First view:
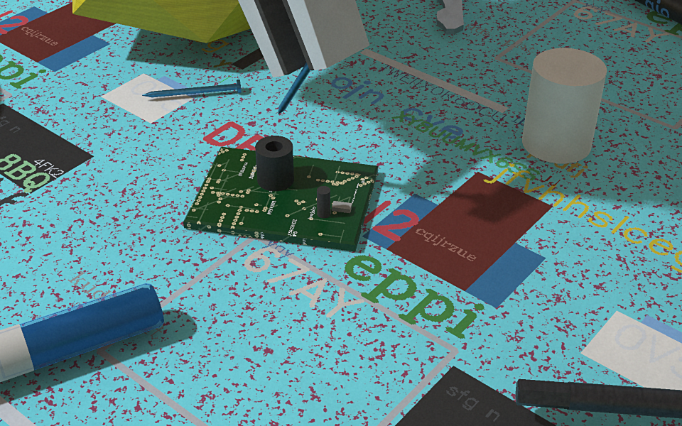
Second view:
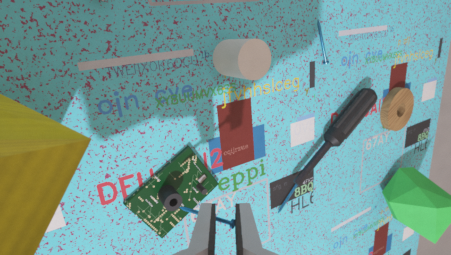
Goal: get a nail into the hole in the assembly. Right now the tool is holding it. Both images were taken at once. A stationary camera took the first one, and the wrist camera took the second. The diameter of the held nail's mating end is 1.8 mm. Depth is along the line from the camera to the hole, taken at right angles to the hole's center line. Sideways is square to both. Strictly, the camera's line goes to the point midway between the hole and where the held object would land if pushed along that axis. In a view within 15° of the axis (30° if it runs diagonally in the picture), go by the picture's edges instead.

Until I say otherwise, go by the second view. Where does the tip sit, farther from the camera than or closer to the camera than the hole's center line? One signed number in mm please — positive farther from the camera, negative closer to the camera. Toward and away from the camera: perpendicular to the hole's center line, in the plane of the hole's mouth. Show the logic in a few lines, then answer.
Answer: The second view: tip at (179, 207), hole at (173, 202)
The first view: tip at (278, 113), hole at (274, 146)
Let g be the gap along the axis, d the offset away from the second view's camera, and s the offset to the right in the second view
s ≈ 0.8 mm
In the second view it looks 3.3 mm out along the axis: 0.57 g + 0.82 d = 3.3
In the first view it looks 7.9 mm out along the axis: 0.81 g - 0.55 d - 0.21 s = 7.9
Solving: g = 8.6 mm, d = -2.0 mm
Final answer: -2.0
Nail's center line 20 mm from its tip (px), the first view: (306, 69)
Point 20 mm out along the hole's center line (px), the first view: (270, 77)
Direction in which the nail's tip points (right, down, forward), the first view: [-0.37, 0.43, 0.82]
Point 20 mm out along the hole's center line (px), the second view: (189, 223)
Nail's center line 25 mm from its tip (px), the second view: (226, 221)
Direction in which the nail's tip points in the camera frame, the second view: [-0.88, -0.12, 0.47]
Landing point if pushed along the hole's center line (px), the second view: (172, 198)
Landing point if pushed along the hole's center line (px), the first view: (279, 142)
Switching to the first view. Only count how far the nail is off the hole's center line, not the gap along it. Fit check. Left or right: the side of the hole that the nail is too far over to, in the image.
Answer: Right
